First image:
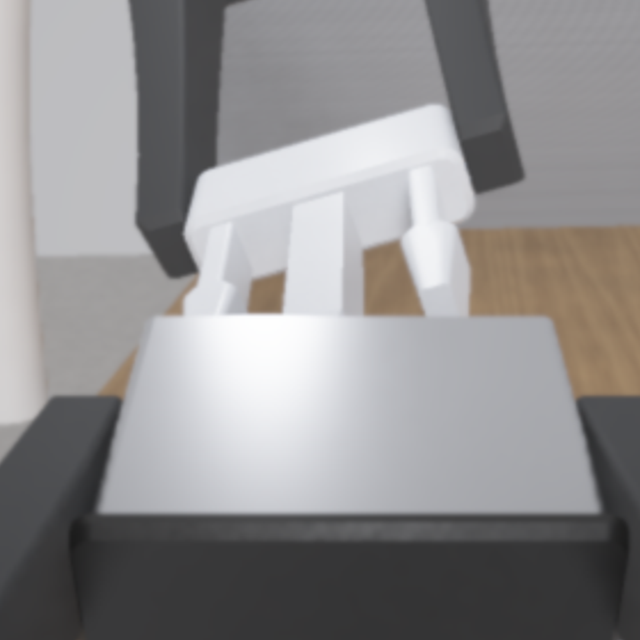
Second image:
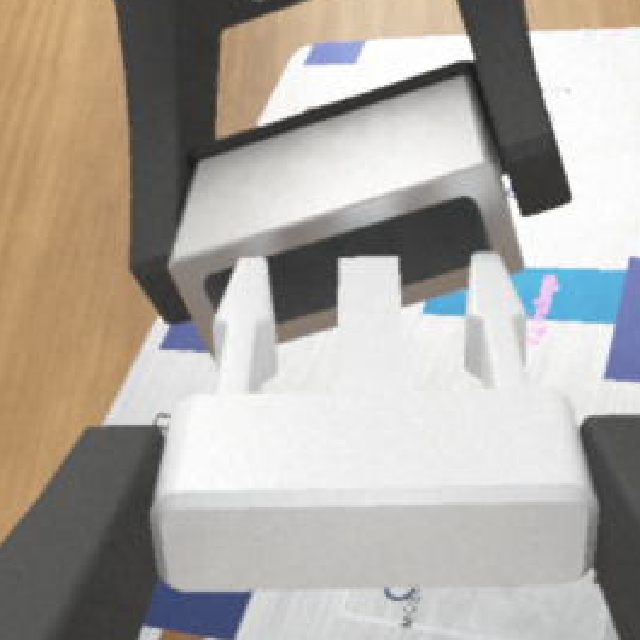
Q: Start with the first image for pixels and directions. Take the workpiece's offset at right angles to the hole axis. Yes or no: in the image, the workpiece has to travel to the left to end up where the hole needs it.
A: No
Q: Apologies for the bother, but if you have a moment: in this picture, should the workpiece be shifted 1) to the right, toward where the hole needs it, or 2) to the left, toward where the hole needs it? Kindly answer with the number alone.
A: 1
